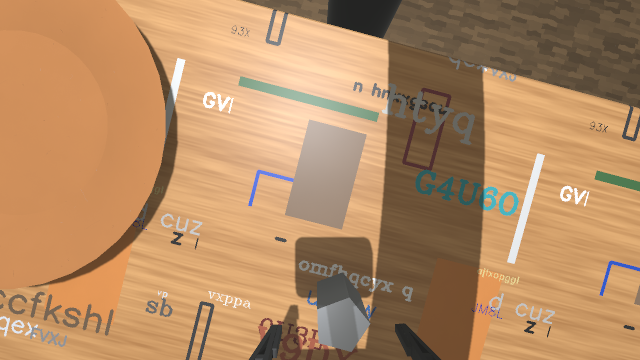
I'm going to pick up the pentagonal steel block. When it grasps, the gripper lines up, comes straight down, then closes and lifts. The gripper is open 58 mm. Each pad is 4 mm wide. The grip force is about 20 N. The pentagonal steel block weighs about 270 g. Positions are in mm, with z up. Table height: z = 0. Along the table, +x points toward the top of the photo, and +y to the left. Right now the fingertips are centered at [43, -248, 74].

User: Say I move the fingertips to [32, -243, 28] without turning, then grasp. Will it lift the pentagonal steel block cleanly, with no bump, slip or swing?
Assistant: Yes.

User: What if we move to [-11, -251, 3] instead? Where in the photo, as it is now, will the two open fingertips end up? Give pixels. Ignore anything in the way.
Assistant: [296, 343] and [370, 343]

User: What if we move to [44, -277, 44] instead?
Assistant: [335, 299] and [427, 298]
